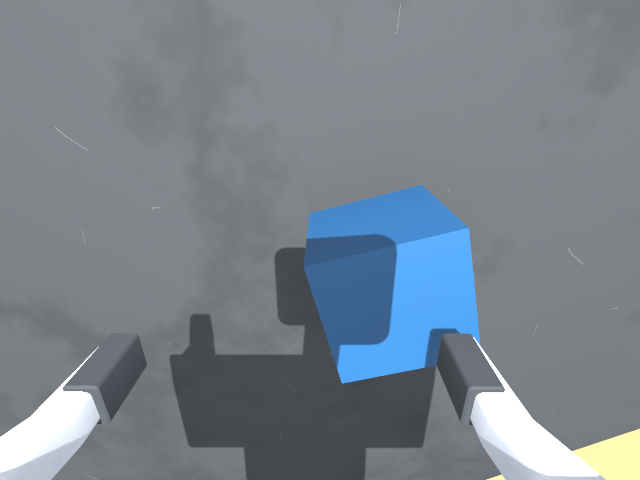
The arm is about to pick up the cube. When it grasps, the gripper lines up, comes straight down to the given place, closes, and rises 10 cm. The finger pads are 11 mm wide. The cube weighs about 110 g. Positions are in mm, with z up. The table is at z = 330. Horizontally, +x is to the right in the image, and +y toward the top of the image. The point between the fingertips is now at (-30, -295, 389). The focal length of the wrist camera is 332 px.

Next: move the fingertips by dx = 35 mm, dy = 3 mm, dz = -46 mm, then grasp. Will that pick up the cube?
Yes.
